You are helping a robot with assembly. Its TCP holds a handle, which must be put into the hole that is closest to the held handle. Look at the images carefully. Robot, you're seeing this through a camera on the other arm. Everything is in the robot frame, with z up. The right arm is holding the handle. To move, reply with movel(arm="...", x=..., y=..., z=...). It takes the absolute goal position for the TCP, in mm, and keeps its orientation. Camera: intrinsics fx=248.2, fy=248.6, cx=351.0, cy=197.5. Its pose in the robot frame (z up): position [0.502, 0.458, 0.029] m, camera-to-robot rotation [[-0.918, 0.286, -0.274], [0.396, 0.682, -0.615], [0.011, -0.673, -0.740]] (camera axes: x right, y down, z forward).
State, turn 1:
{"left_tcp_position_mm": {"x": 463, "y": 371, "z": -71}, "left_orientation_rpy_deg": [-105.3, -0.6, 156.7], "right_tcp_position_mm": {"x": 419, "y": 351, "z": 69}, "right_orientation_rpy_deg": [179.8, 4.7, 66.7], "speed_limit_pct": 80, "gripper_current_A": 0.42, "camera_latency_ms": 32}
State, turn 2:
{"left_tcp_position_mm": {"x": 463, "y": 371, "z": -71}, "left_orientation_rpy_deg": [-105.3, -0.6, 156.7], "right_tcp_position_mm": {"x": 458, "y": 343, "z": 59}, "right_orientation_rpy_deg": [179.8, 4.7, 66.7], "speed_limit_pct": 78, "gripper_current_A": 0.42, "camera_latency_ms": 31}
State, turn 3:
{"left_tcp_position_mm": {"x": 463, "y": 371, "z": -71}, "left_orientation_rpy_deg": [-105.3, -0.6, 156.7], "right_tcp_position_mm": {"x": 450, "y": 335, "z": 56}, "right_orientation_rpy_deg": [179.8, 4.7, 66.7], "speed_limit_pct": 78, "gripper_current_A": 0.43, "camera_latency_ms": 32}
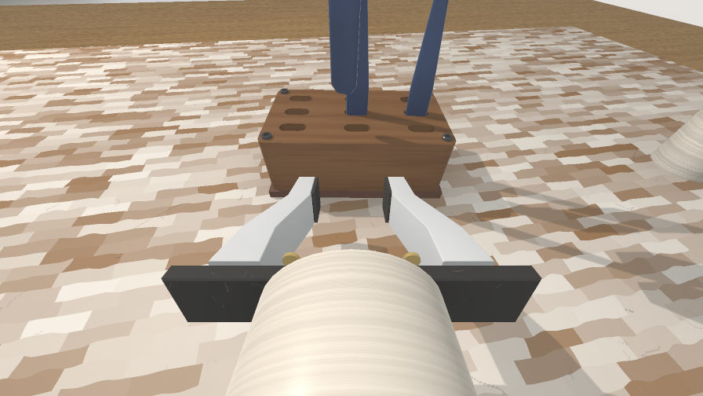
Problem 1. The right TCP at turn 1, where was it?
{"x": 419, "y": 351, "z": 69}
